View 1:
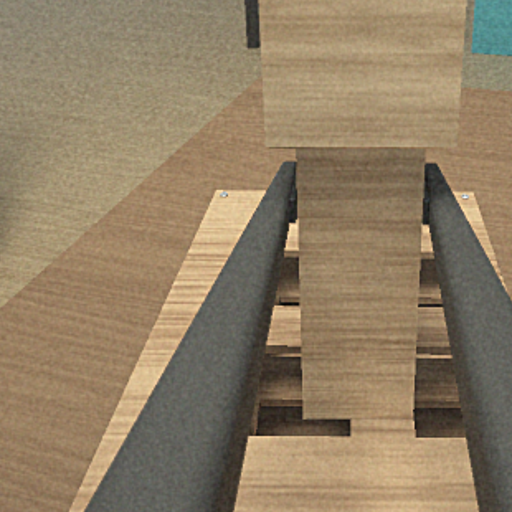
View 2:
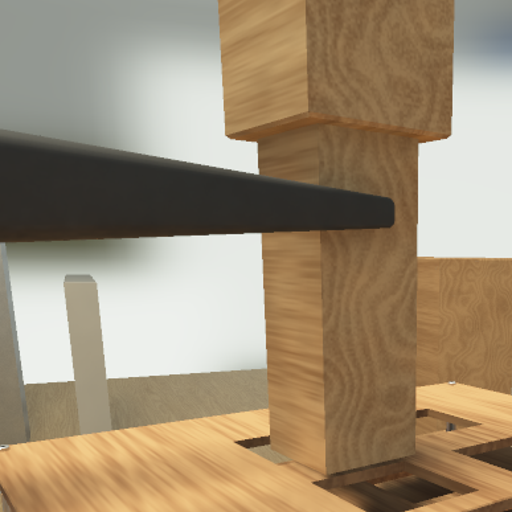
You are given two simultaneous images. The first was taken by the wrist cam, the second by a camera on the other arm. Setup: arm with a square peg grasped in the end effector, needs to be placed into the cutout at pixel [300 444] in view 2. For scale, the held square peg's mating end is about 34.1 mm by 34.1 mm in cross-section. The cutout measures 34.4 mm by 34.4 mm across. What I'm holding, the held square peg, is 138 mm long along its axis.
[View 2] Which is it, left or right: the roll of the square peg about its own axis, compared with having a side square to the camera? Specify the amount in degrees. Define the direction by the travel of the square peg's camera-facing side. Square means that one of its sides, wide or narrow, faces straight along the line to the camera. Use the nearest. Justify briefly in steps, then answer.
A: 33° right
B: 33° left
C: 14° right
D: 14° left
Across its tip, its midline runs from [296, 461] to [383, 443]
Square to the camera, that would run from [289, 452] to [394, 450]
So it's rolled about 33° right
Answer: A
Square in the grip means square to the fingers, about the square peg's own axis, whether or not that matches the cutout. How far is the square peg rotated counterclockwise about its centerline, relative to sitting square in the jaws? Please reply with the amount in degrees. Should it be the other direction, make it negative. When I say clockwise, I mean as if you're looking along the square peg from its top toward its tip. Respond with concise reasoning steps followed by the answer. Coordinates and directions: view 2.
Across its tip, its midline runs from [296, 461] to [383, 443]
Square in the fingers, that would run from [296, 461] to [384, 443]
So it's rolled about 1° counterclockwise
Answer: 1
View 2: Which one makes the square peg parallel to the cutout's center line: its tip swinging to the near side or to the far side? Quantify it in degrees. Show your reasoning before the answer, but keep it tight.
If it were straight, the square peg would be seen about 73° from end-on
It's seen about 73° from end-on
Its top leans 73 - 73 = 0°
Answer: 0°
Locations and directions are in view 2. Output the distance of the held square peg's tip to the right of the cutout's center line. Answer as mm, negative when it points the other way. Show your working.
Tip at [342, 451], cutout at [300, 444]
Gap along the axis ≈ 1.0 mm
Pushed straight in, it lands at [342, 454]
Its miss has a component of 41.4 px right
Scale that way ≈ 3.0 px/mm
Offset = 41.4 / 3.0 = 13.8 mm
Answer: 13.8
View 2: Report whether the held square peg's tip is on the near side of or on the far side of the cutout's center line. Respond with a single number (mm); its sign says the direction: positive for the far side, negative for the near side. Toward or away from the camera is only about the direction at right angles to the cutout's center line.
-13.9
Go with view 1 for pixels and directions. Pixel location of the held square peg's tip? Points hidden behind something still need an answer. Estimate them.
[357, 372]
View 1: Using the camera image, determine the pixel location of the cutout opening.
[300, 387]
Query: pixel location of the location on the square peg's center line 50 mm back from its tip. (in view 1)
[358, 246]
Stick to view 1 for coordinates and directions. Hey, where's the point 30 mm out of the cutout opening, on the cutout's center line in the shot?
[298, 312]
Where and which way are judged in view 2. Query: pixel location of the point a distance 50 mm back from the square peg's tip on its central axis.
[339, 297]
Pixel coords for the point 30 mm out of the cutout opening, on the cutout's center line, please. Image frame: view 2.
[297, 358]
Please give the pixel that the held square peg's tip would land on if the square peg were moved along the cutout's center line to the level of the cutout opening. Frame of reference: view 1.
[357, 374]
